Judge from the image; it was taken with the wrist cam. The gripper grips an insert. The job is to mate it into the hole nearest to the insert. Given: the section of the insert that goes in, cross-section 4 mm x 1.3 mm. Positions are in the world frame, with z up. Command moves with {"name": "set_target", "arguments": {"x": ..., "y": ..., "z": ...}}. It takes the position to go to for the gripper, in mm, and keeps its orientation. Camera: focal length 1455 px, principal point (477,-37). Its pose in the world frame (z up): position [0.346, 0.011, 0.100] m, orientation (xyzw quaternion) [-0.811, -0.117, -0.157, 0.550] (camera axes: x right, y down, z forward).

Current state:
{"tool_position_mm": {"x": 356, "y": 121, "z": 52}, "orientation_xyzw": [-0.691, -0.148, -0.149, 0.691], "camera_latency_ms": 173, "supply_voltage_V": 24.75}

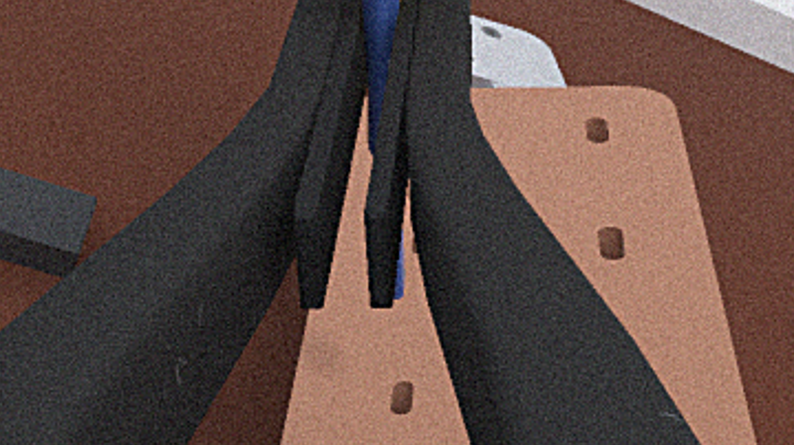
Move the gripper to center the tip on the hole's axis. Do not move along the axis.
{"name": "set_target", "arguments": {"x": 356, "y": 121, "z": 52}}

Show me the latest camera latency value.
173 ms
